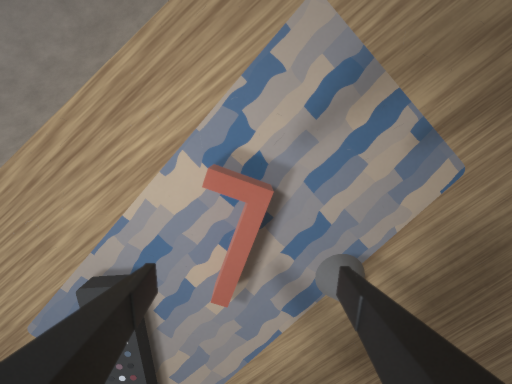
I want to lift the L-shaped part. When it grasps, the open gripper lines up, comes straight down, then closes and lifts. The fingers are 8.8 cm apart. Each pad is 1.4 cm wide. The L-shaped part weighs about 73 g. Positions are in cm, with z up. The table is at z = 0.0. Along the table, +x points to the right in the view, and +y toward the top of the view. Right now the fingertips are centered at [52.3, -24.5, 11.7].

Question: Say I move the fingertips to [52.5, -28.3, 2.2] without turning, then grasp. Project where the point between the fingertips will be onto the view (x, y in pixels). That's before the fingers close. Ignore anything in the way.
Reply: [252, 253]

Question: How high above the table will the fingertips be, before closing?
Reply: 2.2 cm

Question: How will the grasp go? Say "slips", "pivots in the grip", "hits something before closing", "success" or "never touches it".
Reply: success

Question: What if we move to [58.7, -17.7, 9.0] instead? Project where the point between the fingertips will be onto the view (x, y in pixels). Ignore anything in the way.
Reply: [367, 136]

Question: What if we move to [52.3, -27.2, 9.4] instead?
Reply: [249, 295]
